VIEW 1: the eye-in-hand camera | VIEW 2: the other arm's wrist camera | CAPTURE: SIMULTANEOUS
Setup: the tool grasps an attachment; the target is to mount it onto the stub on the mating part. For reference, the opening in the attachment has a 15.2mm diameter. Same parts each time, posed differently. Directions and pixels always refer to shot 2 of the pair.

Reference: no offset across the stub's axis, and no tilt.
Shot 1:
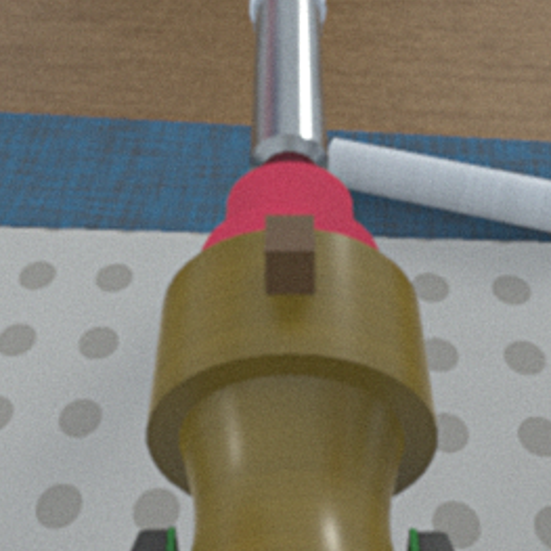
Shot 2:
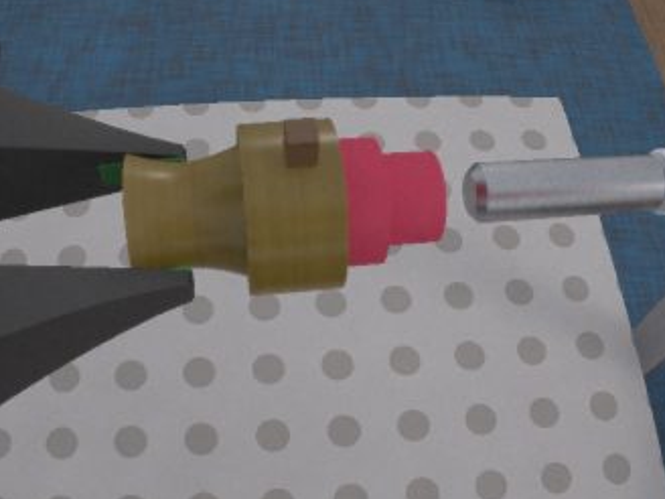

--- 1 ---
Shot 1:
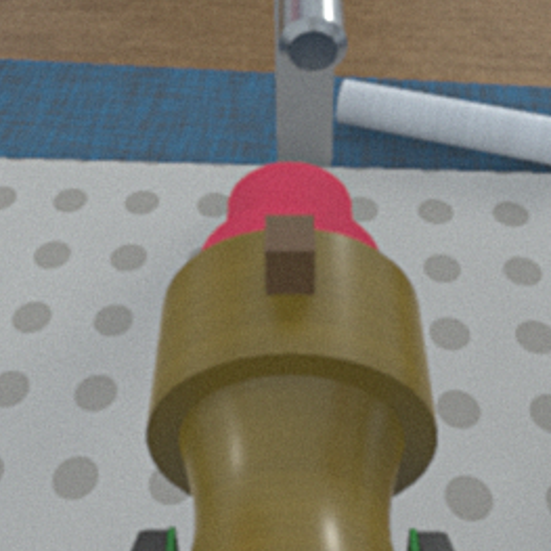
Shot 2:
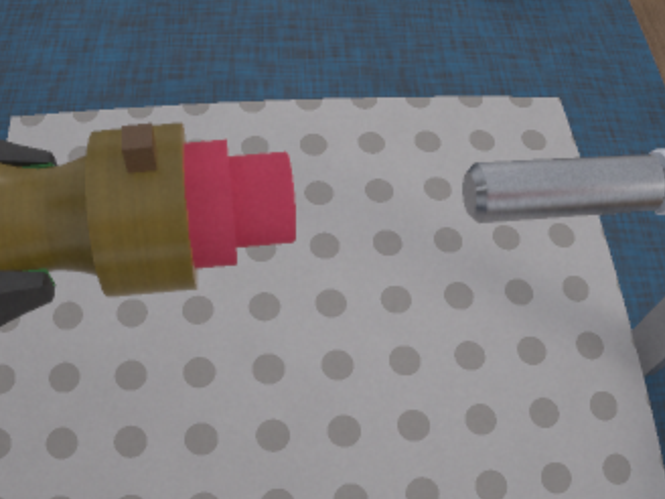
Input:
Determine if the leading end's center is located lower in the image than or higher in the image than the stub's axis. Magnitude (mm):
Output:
Higher, 2 mm

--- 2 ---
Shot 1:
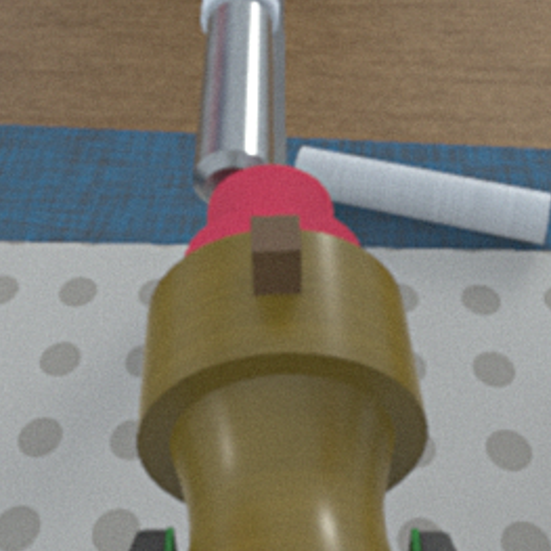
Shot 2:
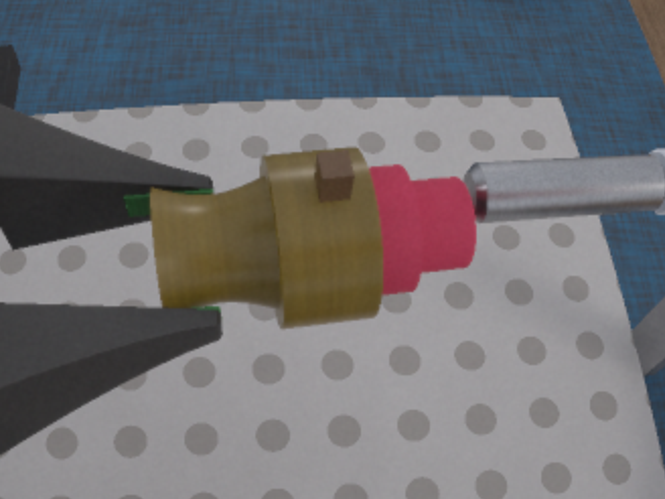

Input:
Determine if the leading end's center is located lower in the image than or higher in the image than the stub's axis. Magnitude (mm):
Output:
Lower, 6 mm

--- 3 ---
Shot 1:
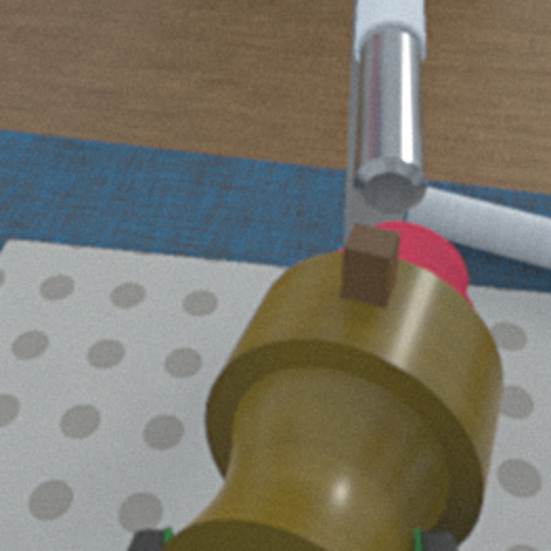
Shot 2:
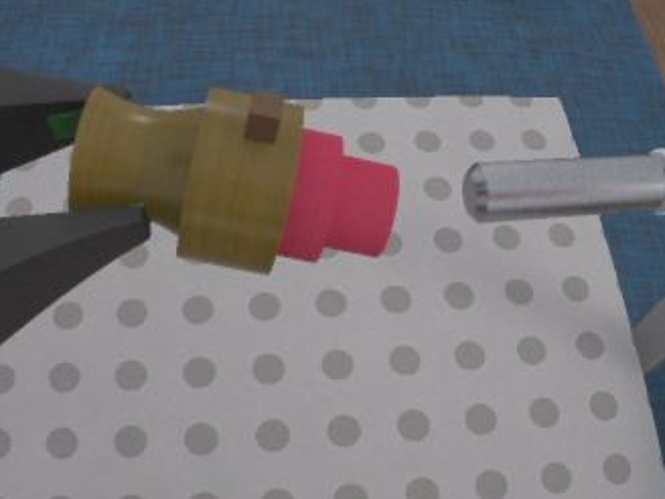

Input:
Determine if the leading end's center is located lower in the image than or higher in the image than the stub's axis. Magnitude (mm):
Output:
Lower, 3 mm

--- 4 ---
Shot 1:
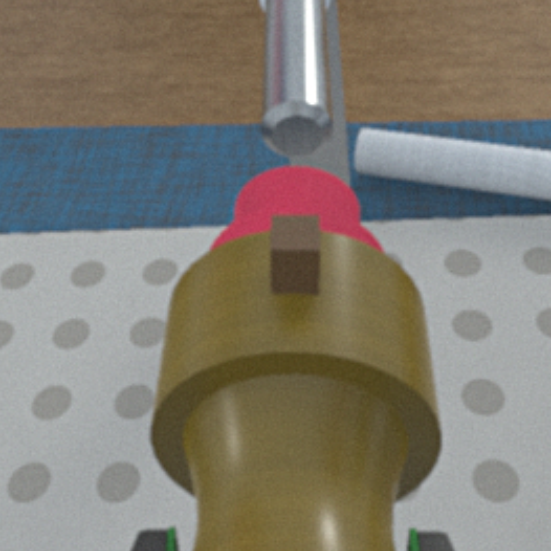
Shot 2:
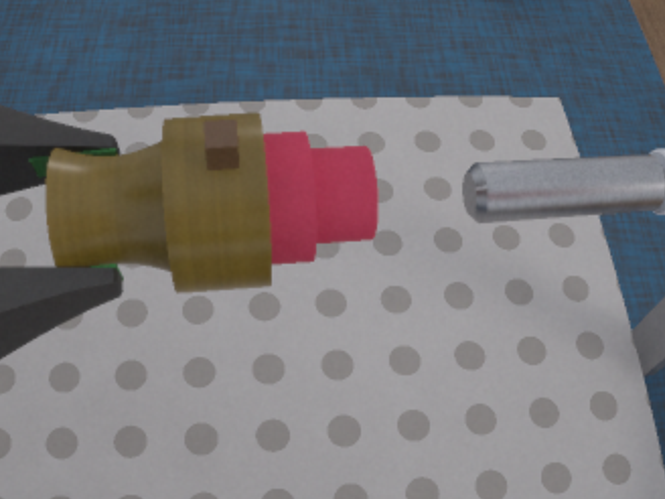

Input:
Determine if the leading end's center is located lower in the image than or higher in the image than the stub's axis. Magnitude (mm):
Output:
Higher, 2 mm

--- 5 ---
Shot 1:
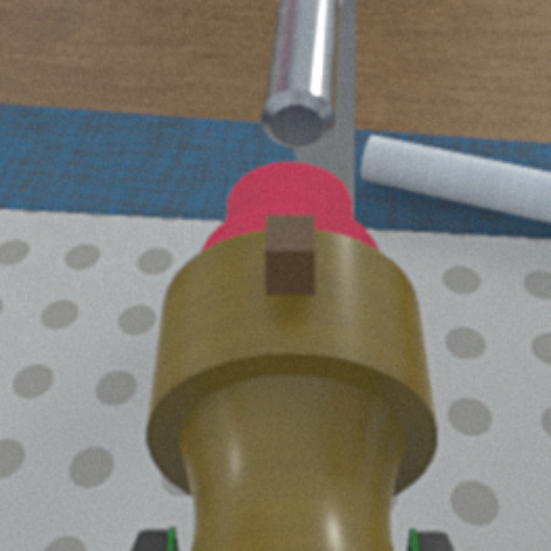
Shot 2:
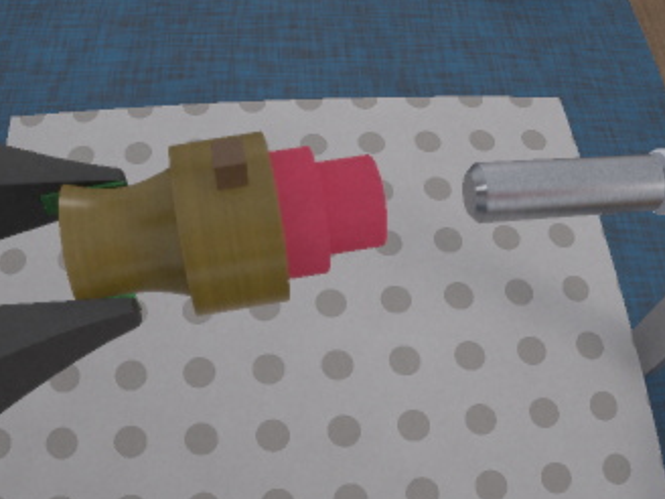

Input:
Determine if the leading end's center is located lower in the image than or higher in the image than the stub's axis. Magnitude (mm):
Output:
0 mm
